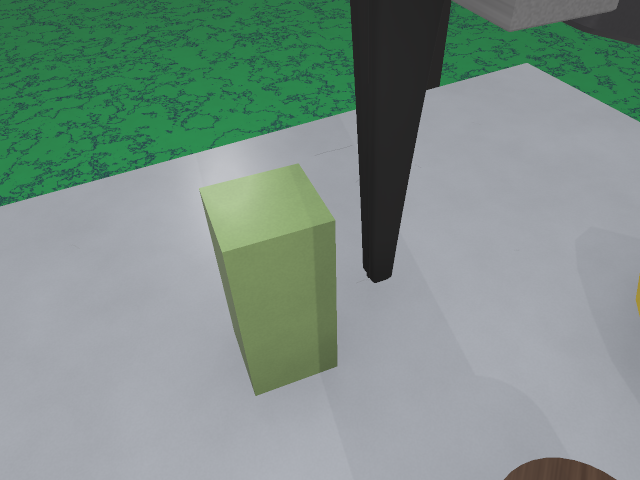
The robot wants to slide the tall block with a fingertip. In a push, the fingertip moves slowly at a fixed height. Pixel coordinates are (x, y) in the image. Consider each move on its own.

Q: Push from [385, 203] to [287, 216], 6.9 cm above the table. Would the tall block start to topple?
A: Yes

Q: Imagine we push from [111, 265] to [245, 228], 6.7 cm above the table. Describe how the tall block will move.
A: It starts to tip over.
